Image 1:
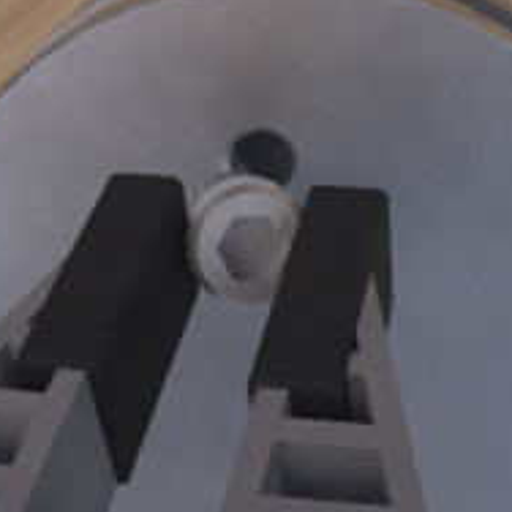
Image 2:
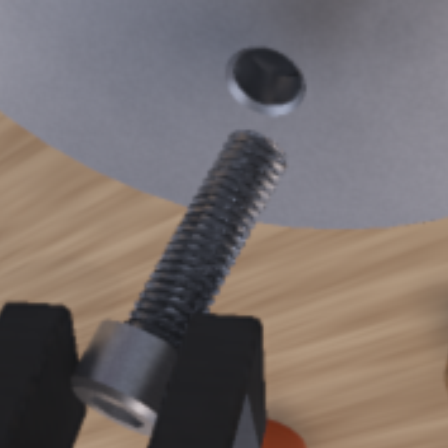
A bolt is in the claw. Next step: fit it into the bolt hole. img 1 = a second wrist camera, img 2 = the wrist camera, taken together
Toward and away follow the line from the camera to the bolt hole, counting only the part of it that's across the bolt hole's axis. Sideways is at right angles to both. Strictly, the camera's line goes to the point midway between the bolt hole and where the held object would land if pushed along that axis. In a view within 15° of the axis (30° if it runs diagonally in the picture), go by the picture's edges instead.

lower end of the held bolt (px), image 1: [228, 201]
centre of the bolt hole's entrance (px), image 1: [261, 165]
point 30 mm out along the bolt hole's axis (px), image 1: [237, 269]
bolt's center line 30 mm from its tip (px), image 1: [247, 239]
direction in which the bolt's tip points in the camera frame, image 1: [-0.32, -0.14, 0.94]
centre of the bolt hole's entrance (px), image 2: [265, 81]
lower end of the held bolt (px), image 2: [259, 148]
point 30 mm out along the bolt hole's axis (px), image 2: [184, 246]
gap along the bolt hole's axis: 12.3 mm
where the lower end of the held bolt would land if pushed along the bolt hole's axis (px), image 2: [288, 86]
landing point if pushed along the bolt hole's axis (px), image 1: [238, 163]
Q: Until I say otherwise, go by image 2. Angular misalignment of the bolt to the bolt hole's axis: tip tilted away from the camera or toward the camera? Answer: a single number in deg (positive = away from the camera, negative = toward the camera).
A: -20
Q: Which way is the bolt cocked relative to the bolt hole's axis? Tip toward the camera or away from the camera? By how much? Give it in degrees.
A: toward, 20°
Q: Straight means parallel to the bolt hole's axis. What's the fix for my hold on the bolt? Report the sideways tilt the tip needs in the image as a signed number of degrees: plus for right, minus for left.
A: -4°
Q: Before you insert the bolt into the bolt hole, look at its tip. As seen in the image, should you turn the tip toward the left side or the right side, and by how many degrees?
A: The left side, 4 degrees
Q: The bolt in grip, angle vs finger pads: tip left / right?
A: right
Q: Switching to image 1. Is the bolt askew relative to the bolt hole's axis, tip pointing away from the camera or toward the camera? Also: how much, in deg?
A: away, 19°
